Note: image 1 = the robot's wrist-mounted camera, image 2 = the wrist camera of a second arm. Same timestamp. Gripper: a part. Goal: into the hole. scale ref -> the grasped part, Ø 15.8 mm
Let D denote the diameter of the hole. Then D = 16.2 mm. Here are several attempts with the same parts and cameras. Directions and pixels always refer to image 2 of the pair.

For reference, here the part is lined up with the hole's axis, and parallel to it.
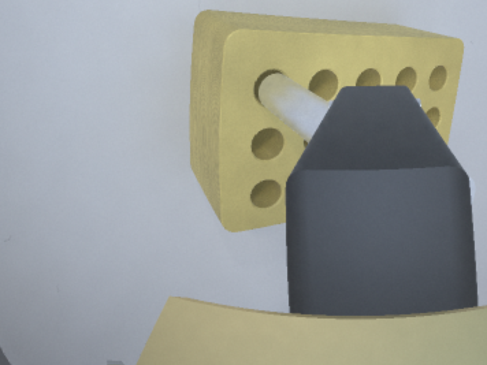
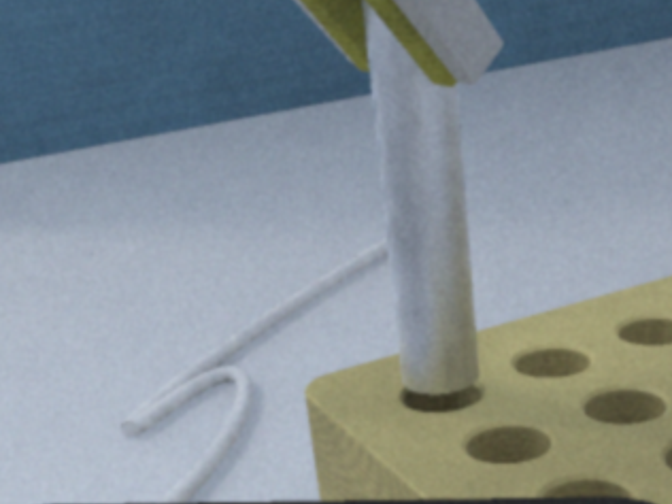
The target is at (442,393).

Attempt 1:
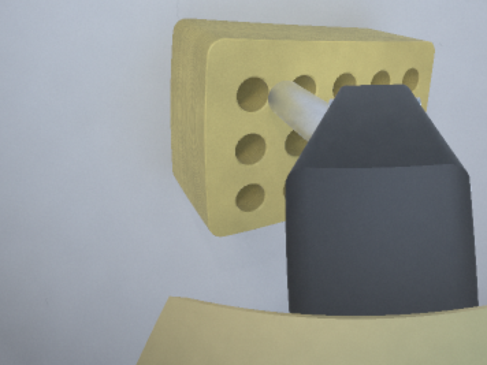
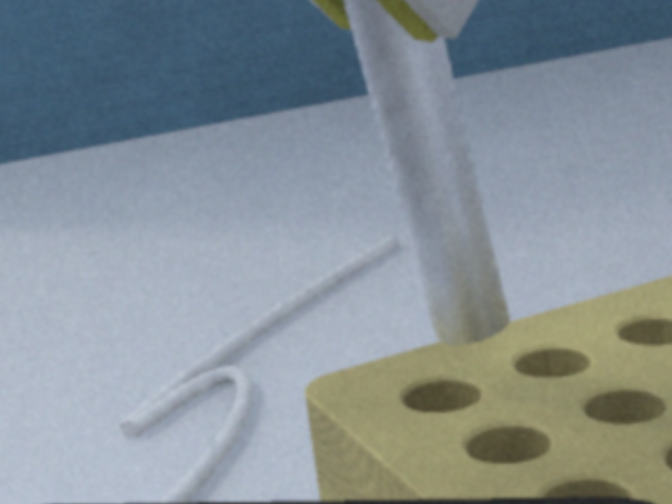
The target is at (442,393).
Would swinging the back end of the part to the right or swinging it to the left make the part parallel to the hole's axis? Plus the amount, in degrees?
9° right

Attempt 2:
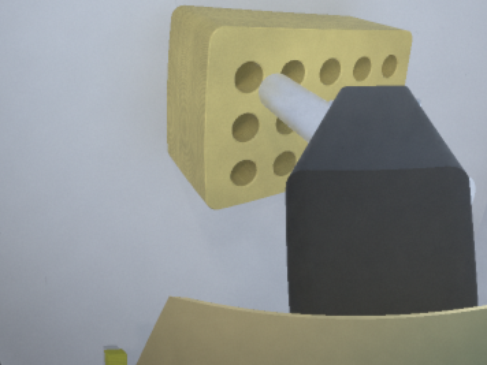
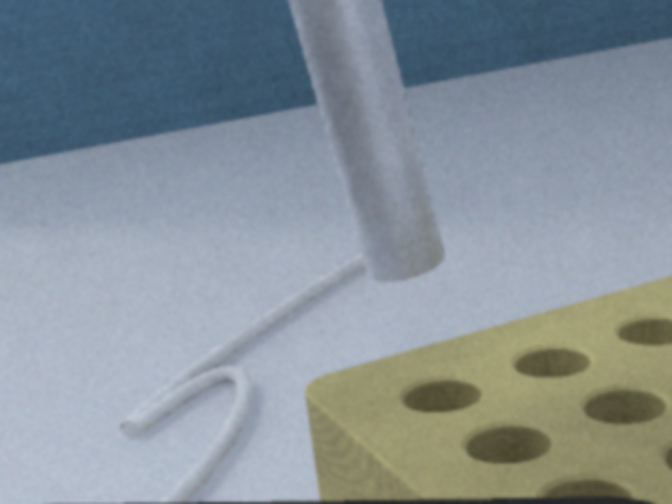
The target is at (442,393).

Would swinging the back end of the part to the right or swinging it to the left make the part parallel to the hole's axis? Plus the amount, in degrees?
9° right

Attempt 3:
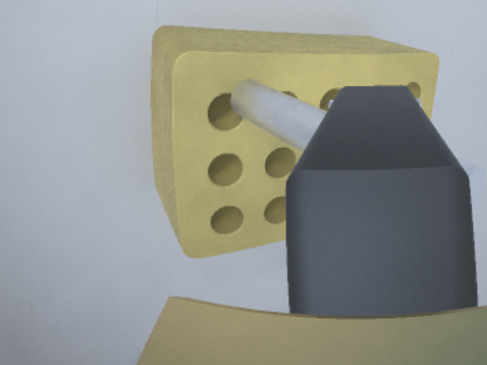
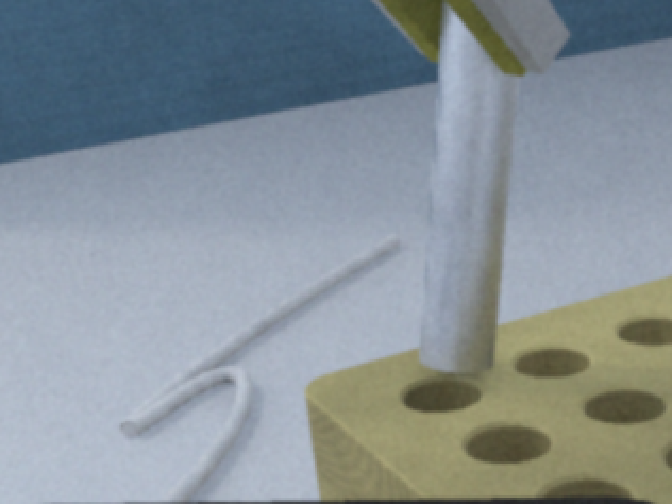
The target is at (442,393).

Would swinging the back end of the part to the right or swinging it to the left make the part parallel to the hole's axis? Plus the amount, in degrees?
9° left

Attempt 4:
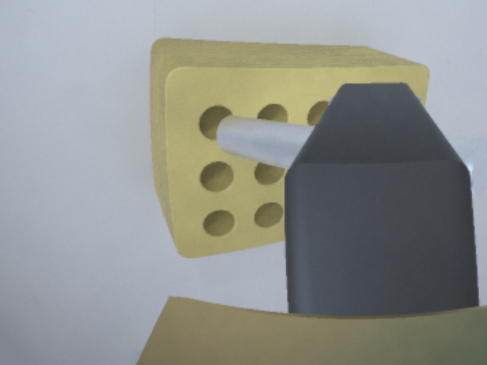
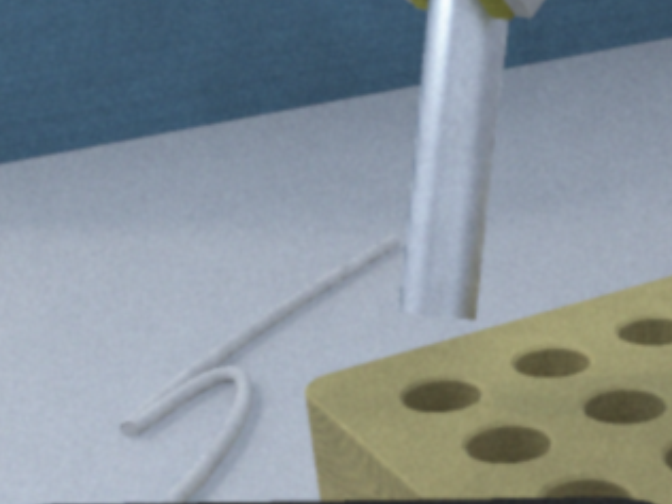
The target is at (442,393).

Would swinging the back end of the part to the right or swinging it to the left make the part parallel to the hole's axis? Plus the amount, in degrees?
11° left

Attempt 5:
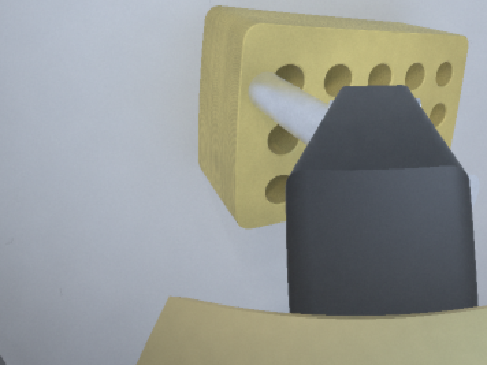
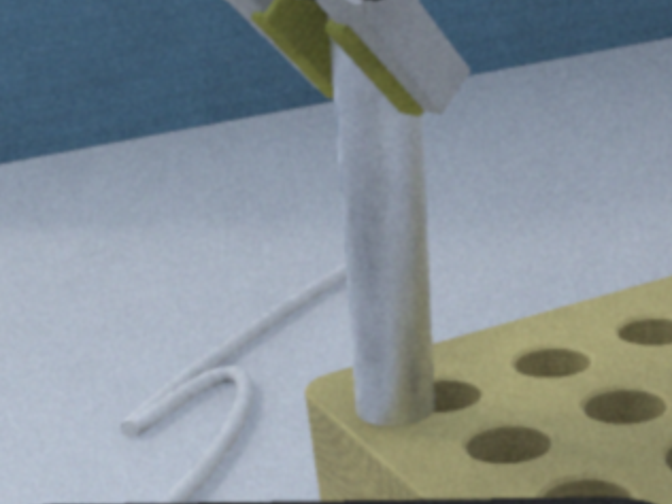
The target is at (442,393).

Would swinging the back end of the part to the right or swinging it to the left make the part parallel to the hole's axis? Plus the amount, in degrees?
3° left
